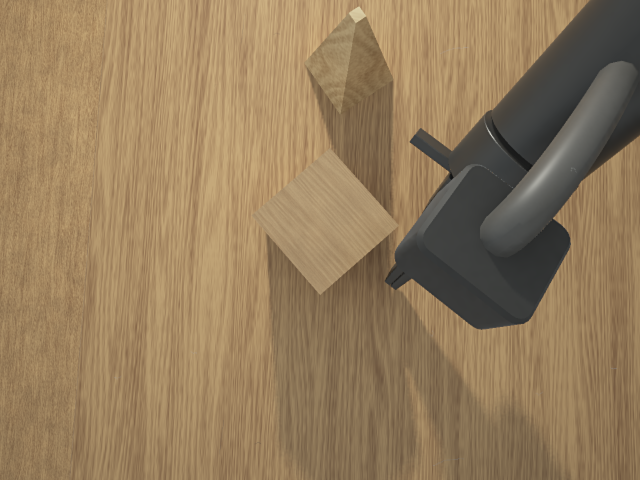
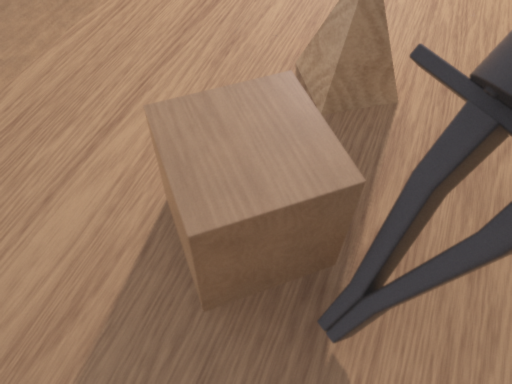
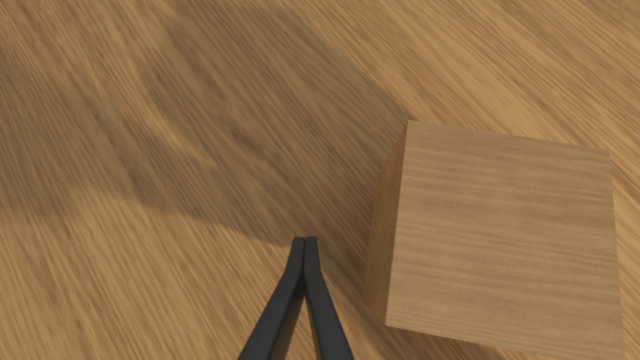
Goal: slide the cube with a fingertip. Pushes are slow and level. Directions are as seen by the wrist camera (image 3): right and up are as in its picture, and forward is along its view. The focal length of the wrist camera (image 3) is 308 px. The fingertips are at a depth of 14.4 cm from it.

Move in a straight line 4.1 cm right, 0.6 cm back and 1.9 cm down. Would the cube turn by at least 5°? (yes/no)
yes

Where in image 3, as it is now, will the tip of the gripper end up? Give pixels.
[397, 296]

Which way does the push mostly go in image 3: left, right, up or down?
right

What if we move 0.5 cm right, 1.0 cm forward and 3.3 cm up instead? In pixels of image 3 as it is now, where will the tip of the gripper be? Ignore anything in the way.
[316, 180]
